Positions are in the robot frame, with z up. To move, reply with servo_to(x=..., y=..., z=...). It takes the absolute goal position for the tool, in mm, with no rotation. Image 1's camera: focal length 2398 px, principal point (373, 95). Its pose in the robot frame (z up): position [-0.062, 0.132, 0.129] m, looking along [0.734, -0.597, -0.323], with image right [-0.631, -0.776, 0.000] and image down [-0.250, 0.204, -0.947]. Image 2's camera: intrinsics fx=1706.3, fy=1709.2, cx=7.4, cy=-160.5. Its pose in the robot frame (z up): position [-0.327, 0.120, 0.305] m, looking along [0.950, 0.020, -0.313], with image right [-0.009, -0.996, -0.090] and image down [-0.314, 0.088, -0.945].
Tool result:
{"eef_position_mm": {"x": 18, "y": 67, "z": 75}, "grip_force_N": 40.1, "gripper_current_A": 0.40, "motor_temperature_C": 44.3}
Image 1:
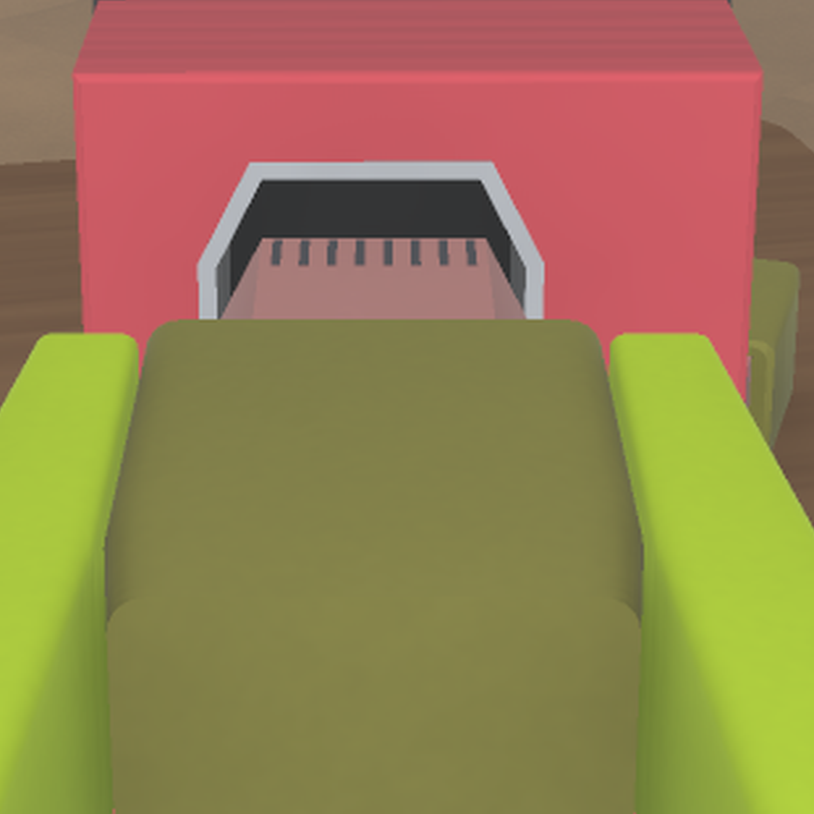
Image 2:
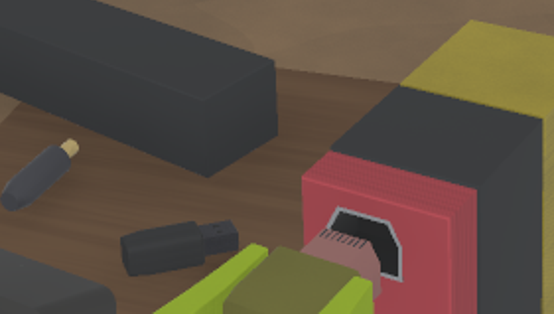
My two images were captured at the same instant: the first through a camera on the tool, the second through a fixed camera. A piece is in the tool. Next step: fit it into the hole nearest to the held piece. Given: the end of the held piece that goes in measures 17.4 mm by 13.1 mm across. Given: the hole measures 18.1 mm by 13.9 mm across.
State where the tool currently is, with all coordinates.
{"x": 18, "y": 67, "z": 75}
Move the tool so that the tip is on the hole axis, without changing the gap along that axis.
servo_to(x=18, y=67, z=75)
